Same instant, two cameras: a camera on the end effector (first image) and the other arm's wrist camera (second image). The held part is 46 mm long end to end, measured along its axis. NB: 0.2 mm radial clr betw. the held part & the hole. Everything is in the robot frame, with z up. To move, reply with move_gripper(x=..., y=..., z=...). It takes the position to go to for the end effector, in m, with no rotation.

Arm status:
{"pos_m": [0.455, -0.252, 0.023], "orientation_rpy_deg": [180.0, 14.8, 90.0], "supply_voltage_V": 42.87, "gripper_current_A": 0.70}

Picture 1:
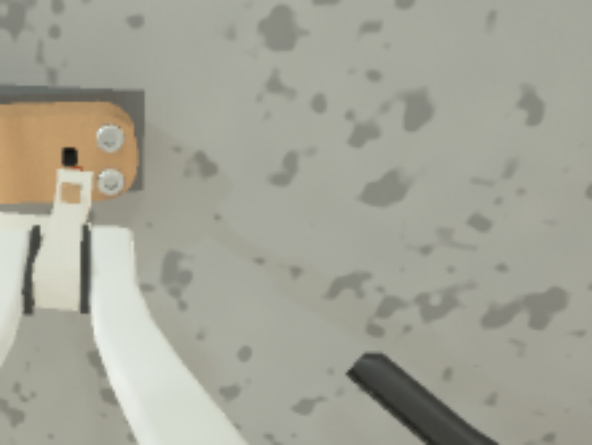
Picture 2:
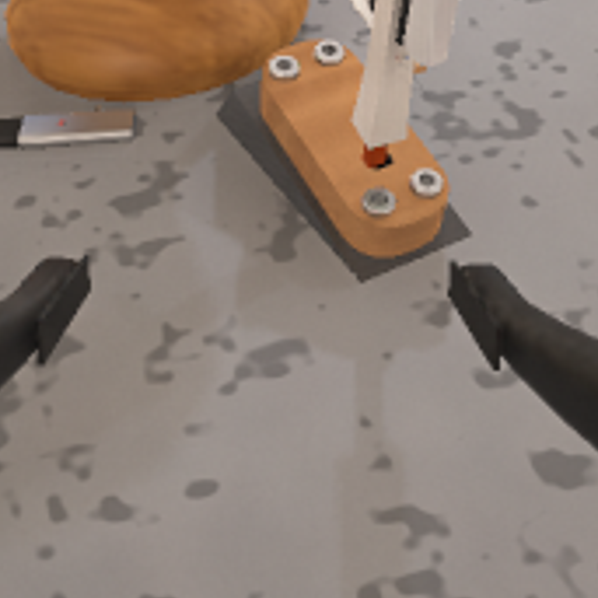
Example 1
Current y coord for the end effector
-0.252
